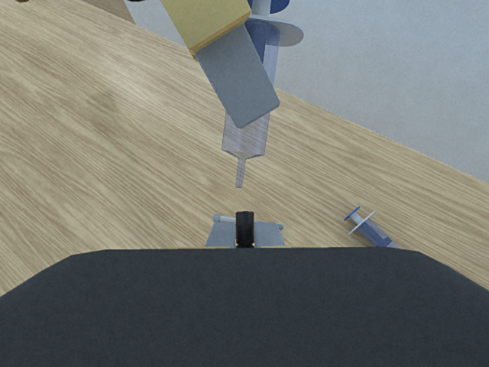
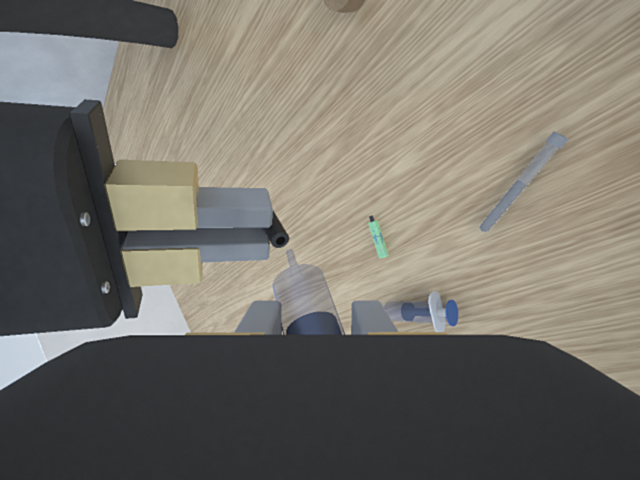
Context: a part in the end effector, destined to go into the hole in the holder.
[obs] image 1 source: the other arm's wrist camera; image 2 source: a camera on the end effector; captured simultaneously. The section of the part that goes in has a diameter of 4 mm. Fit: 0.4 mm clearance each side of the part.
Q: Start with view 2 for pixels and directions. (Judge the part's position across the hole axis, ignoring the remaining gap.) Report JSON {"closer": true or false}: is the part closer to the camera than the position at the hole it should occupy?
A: {"closer": true}
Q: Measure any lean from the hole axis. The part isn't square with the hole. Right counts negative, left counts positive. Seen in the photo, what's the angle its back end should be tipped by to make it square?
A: -10°
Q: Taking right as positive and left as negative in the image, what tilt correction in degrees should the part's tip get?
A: -10°
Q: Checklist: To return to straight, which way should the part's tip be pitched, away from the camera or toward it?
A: The tip should be pitched 4° away from the camera.
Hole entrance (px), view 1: (244, 211)
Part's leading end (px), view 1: (238, 187)
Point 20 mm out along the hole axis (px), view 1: (244, 171)
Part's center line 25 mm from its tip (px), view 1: (244, 136)
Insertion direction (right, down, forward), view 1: [0.01, 1.00, -0.03]
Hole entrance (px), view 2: (280, 240)
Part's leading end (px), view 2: (289, 251)
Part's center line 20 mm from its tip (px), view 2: (300, 287)
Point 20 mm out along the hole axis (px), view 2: (296, 268)
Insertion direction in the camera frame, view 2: [-0.41, -0.58, 0.71]
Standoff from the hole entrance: 12.0 mm
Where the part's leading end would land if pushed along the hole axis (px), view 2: (280, 235)
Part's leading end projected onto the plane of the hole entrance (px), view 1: (238, 211)
